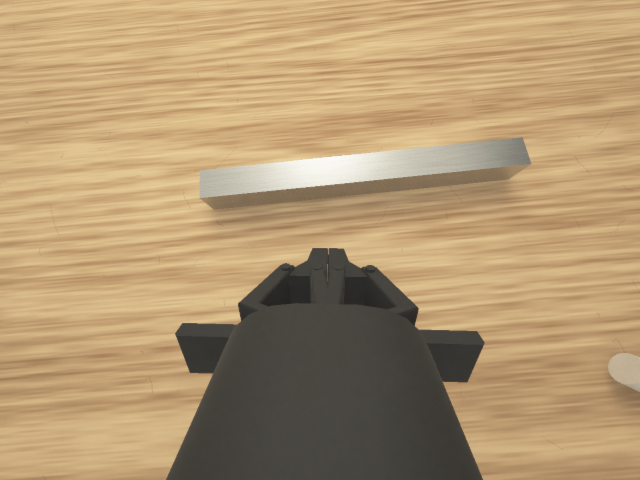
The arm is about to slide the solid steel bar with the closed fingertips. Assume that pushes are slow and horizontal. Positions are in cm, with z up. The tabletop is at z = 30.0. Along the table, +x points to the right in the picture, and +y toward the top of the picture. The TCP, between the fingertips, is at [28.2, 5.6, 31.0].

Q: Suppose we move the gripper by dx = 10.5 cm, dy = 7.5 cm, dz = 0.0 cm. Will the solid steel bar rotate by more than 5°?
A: Yes

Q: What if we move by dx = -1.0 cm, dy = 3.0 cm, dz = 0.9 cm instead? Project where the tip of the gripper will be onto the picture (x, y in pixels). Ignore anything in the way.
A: [310, 212]

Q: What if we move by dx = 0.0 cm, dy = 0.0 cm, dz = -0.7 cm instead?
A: [327, 266]

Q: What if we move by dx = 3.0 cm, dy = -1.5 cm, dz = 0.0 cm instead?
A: [380, 291]

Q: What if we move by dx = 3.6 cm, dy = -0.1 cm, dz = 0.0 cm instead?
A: [389, 267]
